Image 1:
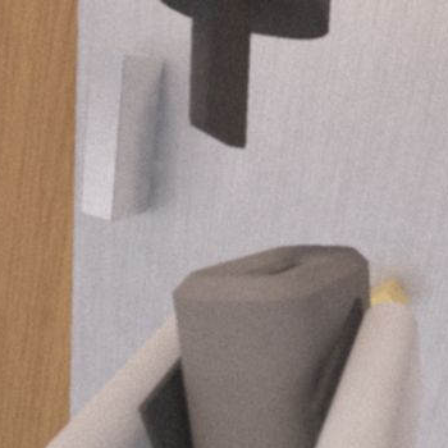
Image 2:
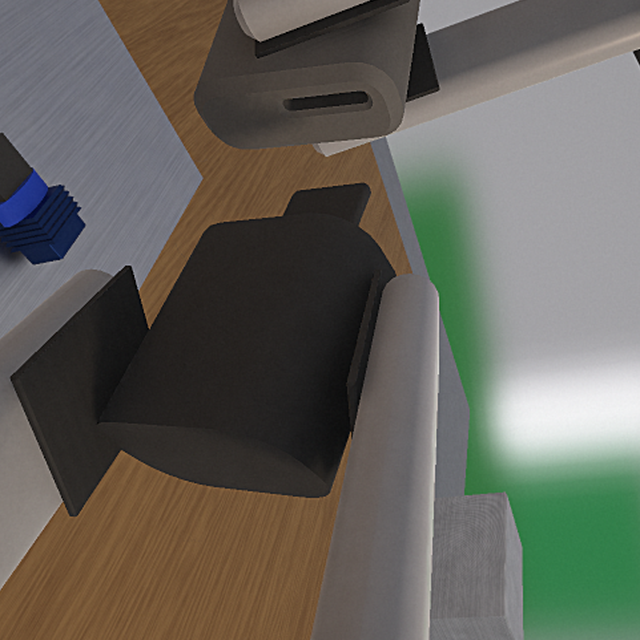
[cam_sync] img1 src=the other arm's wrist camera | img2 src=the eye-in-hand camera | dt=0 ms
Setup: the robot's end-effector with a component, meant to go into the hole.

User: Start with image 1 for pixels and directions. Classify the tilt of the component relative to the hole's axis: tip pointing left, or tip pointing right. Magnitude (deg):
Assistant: left, 8 degrees
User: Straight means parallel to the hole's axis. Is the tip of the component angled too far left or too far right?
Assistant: Too far left
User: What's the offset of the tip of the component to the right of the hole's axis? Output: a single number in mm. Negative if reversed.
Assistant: -6.8
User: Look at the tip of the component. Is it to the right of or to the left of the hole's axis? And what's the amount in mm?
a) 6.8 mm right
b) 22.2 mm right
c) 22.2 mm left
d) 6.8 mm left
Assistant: d
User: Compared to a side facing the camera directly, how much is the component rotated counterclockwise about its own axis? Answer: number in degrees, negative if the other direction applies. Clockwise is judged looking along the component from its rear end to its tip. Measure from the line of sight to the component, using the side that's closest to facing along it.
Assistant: -17
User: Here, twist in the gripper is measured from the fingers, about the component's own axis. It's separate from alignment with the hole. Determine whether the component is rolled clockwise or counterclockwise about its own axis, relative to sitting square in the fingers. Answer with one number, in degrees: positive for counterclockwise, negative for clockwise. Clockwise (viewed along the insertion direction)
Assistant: 20
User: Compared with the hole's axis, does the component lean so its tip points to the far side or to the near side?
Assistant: near side
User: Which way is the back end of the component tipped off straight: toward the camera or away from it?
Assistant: The back end is tipped away from the camera.
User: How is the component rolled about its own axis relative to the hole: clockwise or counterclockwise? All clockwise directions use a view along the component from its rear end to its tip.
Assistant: counterclockwise
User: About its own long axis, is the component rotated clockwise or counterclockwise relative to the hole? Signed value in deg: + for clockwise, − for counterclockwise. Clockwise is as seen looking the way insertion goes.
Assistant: -10
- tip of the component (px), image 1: [220, 137]
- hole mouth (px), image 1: [283, 264]
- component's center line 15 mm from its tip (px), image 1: [224, 18]
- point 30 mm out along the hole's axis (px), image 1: [264, 35]
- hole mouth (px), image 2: [324, 104]
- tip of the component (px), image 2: [332, 191]
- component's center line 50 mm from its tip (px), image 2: [232, 416]
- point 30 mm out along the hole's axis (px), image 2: [297, 222]
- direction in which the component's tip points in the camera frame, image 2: [0.23, -0.84, 0.50]
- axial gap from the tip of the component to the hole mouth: 17.2 mm
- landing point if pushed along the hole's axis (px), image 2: [345, 128]
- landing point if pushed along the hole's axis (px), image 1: [234, 265]
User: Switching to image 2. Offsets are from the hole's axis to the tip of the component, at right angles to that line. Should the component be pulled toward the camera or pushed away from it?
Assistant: pulled
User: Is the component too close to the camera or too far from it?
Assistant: Too far
